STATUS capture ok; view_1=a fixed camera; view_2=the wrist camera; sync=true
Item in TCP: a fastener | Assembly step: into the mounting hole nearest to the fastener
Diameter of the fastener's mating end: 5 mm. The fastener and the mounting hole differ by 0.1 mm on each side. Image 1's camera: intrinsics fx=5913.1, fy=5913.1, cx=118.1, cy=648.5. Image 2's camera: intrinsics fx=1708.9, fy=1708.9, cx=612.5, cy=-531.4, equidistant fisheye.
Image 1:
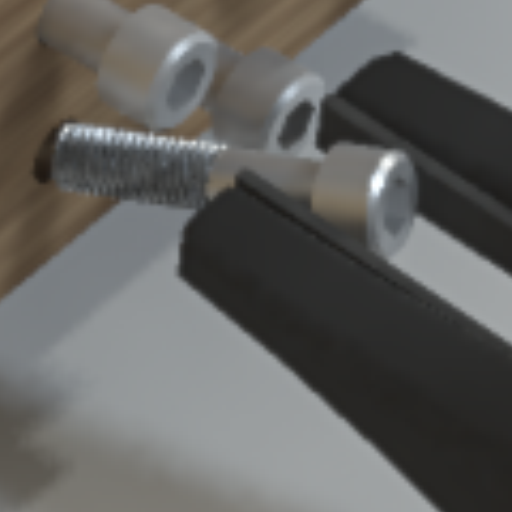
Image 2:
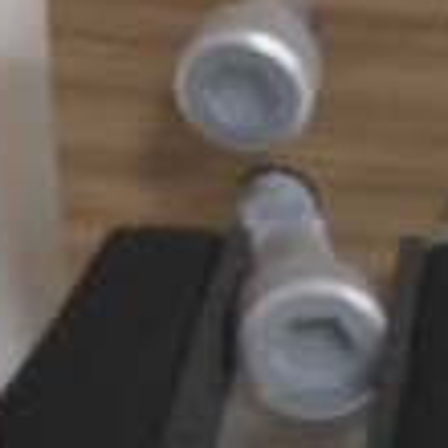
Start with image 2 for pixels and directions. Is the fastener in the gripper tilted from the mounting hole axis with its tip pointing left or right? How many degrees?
Left, 9°
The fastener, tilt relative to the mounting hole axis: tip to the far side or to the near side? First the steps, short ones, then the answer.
Tip at [276, 208]
20 mm back along its center line: [304, 312]
If it were straight, that would be at [217, 387]
The difference has a component of 85.9 px to the near side
At about 14.27 px/mm, that's 85.9 / 14.27 = 6.0 mm
Its tail end leans asin(6.0 / 20) = 17° that way, so its tip points to the far side
Final answer: Far side
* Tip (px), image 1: [66, 156]
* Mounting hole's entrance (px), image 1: [56, 150]
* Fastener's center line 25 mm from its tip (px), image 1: [382, 204]
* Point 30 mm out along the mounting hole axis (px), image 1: [387, 349]
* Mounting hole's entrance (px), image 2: [278, 200]
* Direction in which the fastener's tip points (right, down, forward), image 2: [-0.26, 0.13, 0.96]
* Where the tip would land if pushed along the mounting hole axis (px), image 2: [278, 201]
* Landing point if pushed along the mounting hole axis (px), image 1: [56, 150]
